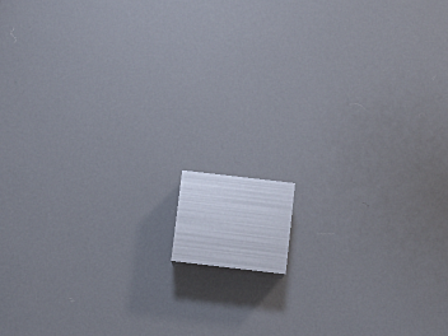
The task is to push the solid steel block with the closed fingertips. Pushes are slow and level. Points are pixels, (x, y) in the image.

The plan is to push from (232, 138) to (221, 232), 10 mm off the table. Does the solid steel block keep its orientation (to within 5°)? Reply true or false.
false
